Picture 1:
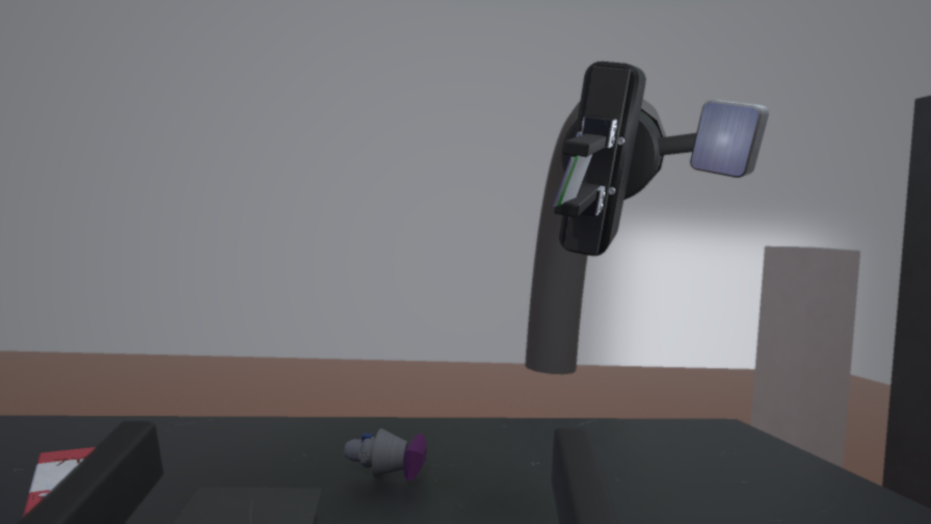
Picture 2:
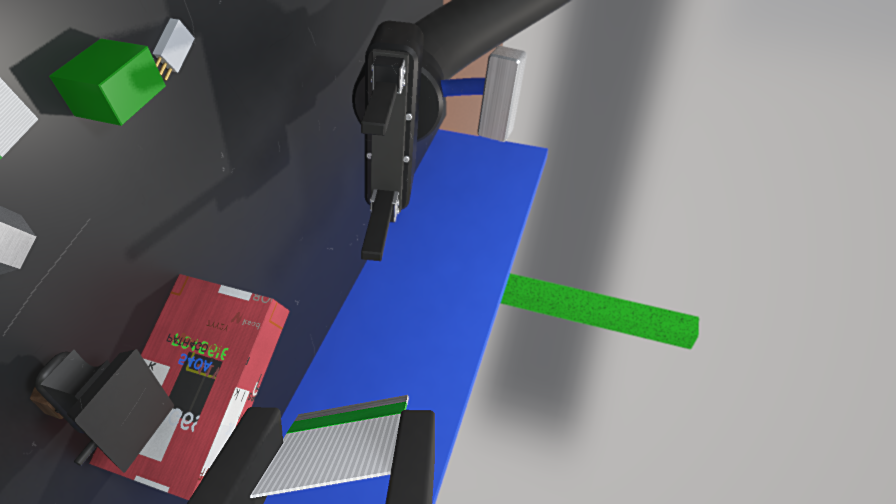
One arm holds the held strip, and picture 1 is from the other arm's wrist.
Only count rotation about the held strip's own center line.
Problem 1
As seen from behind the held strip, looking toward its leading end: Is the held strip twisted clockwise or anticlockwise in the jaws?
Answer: Anticlockwise
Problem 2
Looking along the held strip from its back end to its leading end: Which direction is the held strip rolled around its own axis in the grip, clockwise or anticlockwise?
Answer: Anticlockwise
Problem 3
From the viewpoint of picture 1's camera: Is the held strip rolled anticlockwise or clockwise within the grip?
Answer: Clockwise
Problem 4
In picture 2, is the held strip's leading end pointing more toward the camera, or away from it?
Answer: Away
